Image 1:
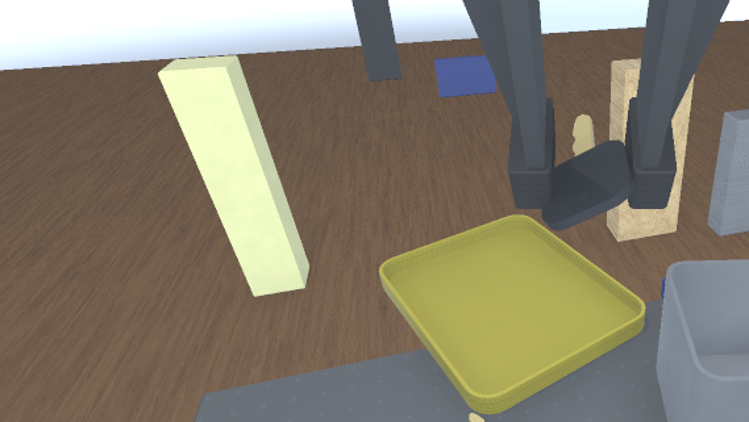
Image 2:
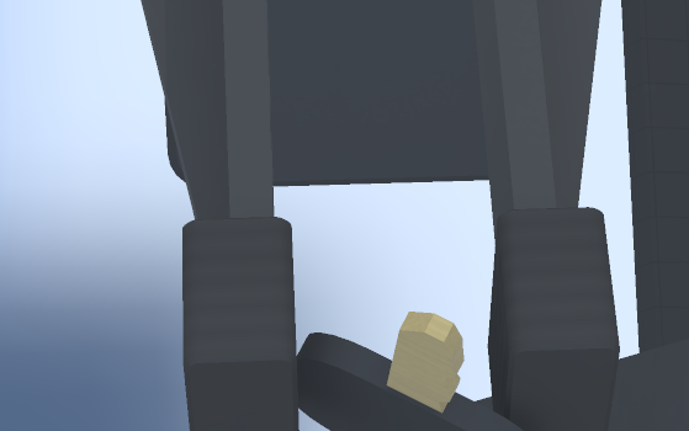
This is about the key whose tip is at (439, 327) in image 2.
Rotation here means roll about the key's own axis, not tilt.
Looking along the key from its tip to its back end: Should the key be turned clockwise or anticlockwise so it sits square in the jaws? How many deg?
Anticlockwise, 29 degrees

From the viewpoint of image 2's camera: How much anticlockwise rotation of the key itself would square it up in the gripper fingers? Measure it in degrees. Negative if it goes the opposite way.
29
